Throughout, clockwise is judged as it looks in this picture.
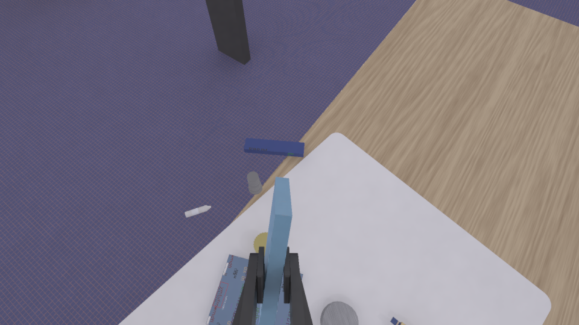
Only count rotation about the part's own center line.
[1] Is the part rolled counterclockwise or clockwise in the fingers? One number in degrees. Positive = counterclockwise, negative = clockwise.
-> -7
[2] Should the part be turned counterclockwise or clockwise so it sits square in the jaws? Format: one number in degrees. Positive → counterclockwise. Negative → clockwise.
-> 7
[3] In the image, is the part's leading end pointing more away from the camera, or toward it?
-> Away
